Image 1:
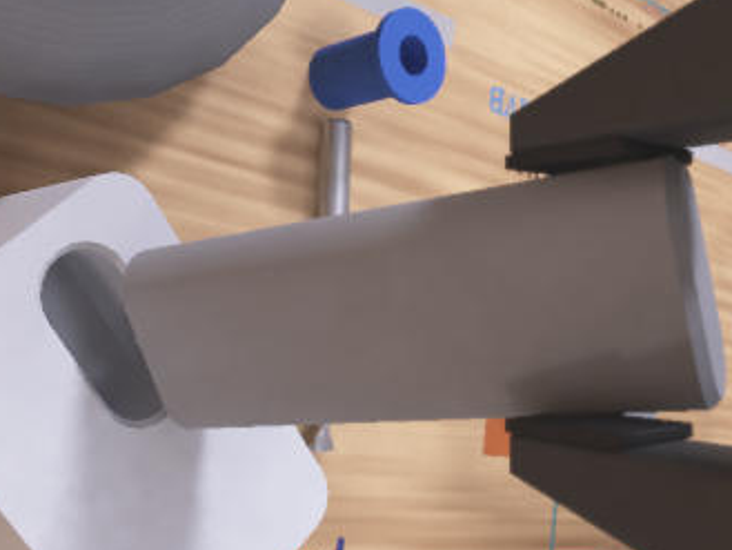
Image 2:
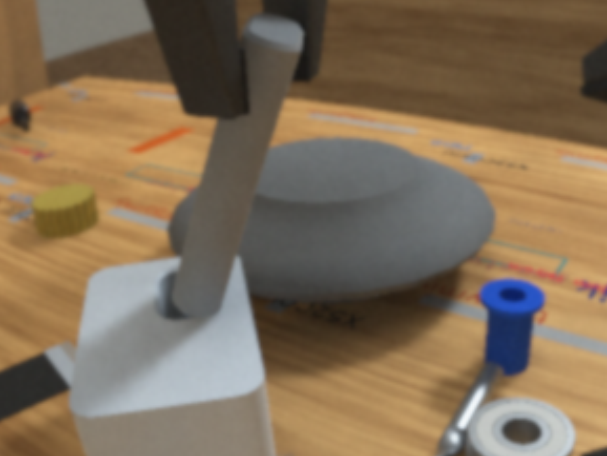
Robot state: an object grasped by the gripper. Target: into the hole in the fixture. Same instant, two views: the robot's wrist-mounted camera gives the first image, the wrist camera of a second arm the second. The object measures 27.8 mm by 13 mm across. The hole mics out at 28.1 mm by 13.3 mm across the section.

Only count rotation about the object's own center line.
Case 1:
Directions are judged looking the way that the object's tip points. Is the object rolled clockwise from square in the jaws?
no

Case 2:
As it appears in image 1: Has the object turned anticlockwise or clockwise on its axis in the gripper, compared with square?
anticlockwise

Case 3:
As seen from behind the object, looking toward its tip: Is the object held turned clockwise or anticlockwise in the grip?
anticlockwise

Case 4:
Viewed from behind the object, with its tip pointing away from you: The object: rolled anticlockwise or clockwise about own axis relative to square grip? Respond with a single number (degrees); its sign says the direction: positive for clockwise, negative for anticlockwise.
-25
